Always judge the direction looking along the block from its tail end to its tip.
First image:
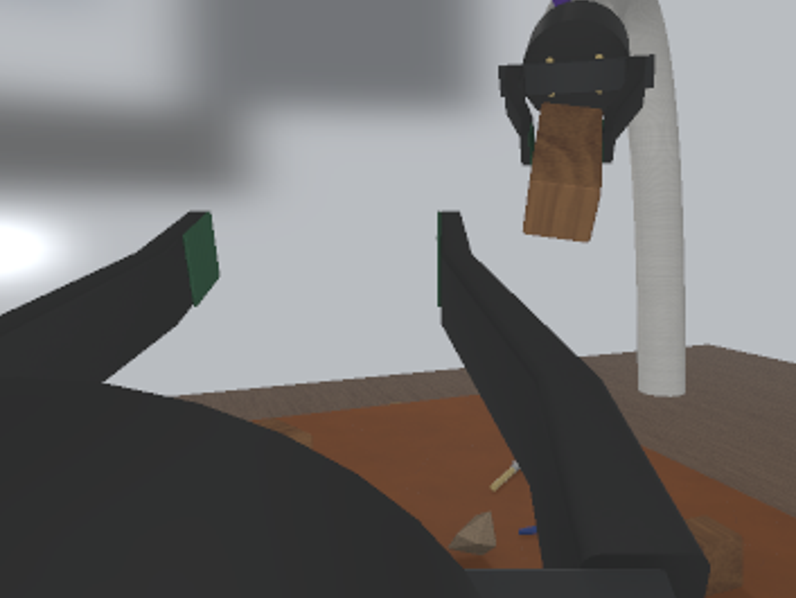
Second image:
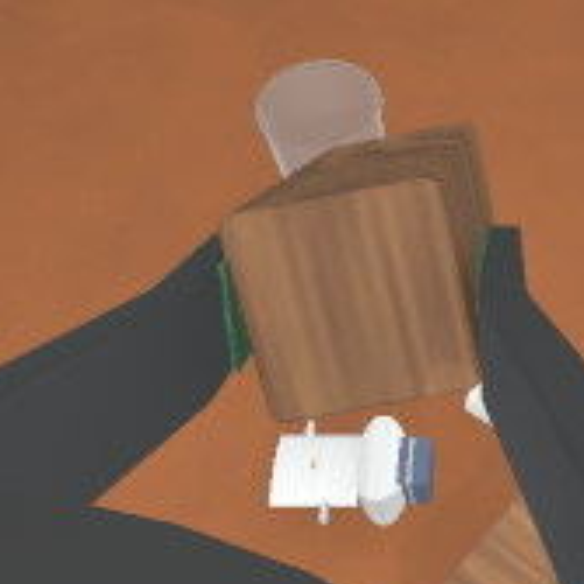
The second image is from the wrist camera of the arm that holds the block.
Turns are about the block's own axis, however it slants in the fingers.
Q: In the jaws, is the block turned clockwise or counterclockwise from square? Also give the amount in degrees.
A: counterclockwise, 10.9°
